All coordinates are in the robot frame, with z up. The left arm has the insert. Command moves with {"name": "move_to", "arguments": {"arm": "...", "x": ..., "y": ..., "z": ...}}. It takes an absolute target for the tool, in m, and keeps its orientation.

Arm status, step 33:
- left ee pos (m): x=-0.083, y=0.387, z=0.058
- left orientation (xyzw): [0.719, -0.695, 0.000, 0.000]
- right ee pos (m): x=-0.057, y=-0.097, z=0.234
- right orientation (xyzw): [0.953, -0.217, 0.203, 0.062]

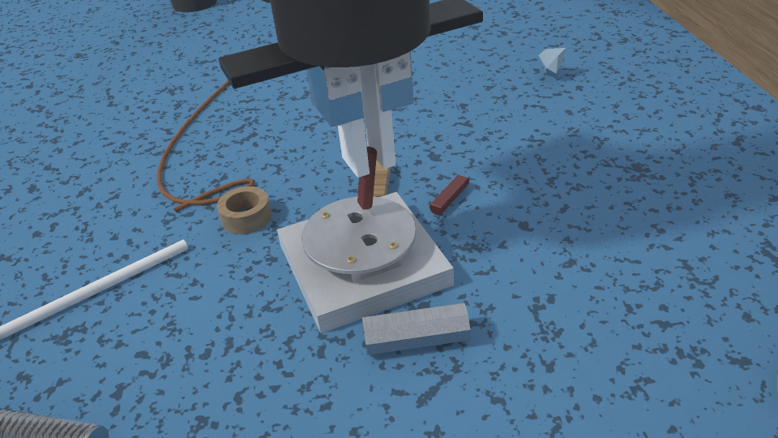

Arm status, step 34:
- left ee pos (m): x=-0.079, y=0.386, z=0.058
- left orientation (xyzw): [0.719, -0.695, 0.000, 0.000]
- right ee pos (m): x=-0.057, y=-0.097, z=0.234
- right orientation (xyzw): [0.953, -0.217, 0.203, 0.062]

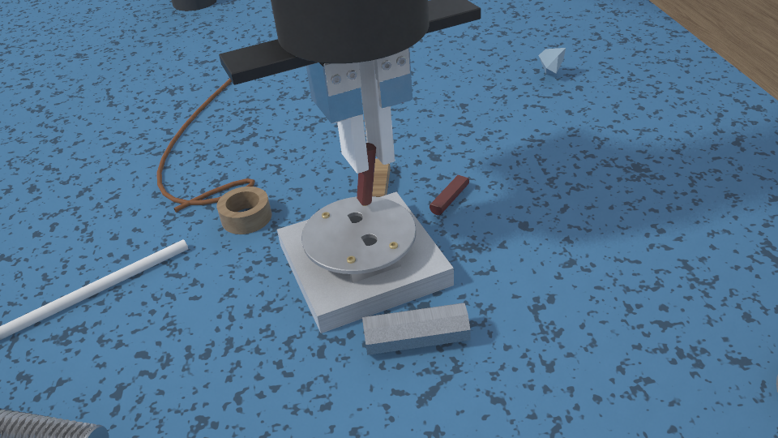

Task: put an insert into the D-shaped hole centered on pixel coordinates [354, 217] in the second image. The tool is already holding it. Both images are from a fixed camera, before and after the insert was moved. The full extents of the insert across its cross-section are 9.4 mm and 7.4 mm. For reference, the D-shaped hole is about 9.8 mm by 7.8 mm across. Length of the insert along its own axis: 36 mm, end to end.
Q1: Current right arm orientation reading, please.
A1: [0.953, -0.217, 0.203, 0.062]
